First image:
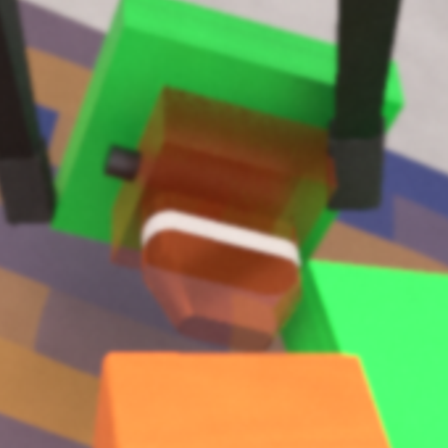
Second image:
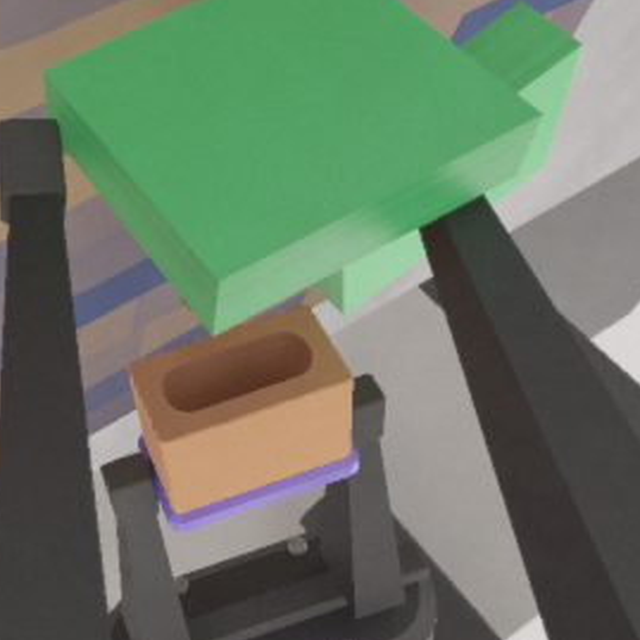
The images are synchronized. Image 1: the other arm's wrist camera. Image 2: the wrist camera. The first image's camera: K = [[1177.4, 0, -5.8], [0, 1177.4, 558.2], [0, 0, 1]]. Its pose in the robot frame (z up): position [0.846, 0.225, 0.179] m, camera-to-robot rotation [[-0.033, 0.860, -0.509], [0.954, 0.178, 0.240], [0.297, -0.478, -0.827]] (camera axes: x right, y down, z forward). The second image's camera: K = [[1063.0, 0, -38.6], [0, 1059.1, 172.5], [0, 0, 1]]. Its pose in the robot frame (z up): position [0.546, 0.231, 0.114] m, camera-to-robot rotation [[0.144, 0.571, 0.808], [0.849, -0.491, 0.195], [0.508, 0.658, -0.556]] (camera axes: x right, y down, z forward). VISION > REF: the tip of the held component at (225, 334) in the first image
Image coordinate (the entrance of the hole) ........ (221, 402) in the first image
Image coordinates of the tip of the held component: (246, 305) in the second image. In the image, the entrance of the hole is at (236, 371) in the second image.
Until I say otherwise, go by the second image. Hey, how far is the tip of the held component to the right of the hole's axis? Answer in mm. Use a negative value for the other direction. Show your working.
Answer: Tip at (246, 305), hole at (236, 371)
Gap along the axis ≈ 17.4 mm
Pushed straight in, it lands at (251, 361)
Its miss has a component of 15.5 px to the right
Scale that way ≈ 5.53 px/mm
Offset = 15.5 / 5.53 = 2.8 mm
Answer: 2.8
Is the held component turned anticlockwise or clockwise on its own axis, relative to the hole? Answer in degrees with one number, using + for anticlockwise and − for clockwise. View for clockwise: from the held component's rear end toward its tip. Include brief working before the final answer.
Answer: Across its tip, its midline runs from (209, 325) to (282, 286)
Matched to the hole, that would run from (204, 317) to (287, 294)
So it's rolled about 12° anticlockwise
Answer: 12
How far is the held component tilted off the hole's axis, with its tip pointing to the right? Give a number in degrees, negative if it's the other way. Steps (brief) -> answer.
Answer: Tip at (246, 305)
50 mm back along its center line: (275, 112)
If it were straight, that would be at (228, 98)
The difference has a component of 45.5 px to the right
At about 7.33 px/mm, that's 45.5 / 7.33 = 6.2 mm
Its rear end leans asin(6.2 / 50) = 7° that way, so its tip points to the left
Answer: -7
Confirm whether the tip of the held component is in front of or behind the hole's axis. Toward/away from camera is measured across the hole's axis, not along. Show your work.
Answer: The second image: tip at (246, 305), hole at (236, 371)
The first image: tip at (225, 334), hole at (221, 402)
Let g be the gap along the axis, d the offset away from the second image's camera, and s the offset to the right in the second image
s ≈ 2.8 mm
In the second image it looks 11.1 mm out along the axis: 0.55 g + 0.84 d - 0.01 s = 11.1
In the first image it looks 10.4 mm out along the axis: 0.68 g - 0.73 d = 10.4
Solving: g = 17.3 mm, d = 1.9 mm
Answer: Behind
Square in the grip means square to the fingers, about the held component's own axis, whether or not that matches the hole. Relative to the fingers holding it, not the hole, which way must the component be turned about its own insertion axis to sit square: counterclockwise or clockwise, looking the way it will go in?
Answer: Clockwise
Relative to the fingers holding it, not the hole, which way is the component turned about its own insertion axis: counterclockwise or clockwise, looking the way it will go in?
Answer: Counterclockwise
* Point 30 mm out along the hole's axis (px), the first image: (194, 281)
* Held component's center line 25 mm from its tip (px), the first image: (219, 231)
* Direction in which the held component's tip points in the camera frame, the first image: [-0.07, 0.82, -0.57]
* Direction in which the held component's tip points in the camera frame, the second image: [0.12, 0.64, 0.76]
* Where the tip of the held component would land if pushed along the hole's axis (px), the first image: (242, 407)
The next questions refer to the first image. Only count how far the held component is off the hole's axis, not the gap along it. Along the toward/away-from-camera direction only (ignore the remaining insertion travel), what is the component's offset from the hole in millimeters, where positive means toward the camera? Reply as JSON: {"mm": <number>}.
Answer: {"mm": -2.0}
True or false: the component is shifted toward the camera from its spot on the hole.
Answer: False
